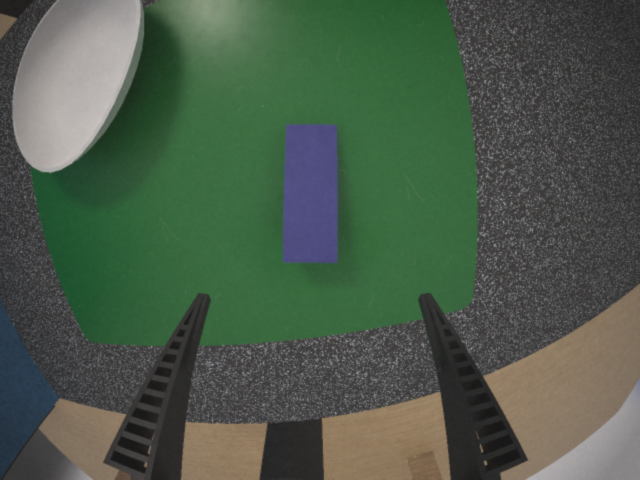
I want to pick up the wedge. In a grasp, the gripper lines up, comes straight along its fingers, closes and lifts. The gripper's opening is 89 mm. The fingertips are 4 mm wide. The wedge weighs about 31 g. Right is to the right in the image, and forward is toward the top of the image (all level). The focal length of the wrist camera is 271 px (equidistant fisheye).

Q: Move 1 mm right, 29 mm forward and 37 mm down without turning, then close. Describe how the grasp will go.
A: The fingers miss it, and close on air.
